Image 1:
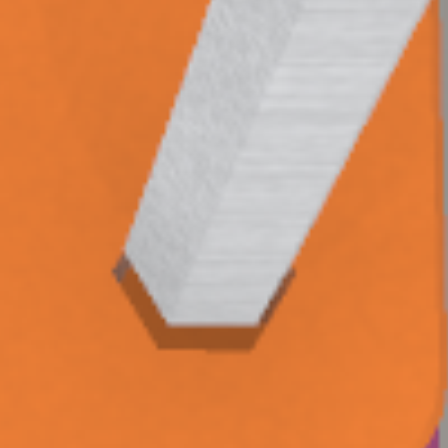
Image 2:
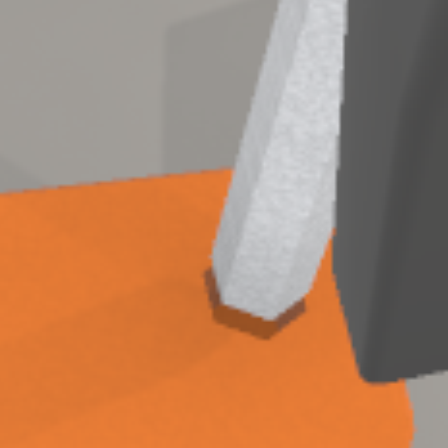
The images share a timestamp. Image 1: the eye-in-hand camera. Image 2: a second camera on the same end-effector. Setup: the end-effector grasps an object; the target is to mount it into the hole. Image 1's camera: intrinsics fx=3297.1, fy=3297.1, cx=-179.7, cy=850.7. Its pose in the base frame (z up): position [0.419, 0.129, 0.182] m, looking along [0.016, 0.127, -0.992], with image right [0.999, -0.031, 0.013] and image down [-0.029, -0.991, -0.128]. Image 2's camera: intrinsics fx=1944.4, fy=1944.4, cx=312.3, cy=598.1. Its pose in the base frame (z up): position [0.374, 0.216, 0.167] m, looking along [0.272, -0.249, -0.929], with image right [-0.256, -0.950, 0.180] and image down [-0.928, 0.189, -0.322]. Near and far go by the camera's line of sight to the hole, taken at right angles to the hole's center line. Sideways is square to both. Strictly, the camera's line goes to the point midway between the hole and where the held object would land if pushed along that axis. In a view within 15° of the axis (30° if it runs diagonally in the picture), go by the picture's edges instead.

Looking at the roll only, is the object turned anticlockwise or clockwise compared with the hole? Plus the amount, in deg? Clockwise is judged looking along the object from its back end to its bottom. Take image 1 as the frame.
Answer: 0°
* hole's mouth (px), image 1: (204, 272)
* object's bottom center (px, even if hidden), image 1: (209, 254)
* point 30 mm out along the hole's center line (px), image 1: (302, 41)
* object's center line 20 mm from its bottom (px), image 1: (273, 107)
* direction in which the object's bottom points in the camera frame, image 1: [-0.02, 0.13, 0.99]
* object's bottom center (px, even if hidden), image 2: (258, 277)
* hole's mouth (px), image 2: (254, 291)
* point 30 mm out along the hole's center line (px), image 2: (323, 80)
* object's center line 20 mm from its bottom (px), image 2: (303, 141)
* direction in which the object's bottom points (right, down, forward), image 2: [-0.18, 0.33, 0.93]
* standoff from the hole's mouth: 2.6 mm
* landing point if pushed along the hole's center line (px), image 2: (254, 292)
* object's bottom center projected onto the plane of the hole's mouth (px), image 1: (202, 270)
